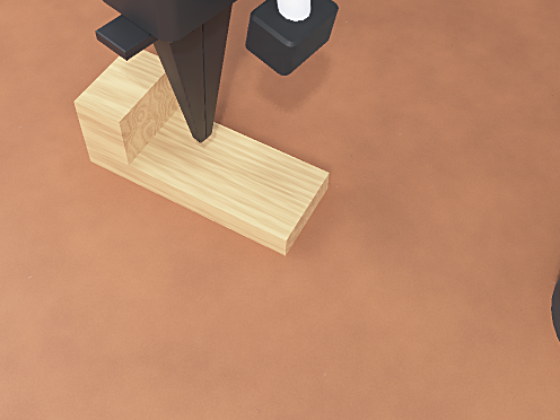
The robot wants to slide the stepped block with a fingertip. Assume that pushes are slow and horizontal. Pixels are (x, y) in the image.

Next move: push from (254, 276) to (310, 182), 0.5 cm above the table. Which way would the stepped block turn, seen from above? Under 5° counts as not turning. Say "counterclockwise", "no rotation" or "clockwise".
counterclockwise

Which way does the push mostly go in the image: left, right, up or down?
up
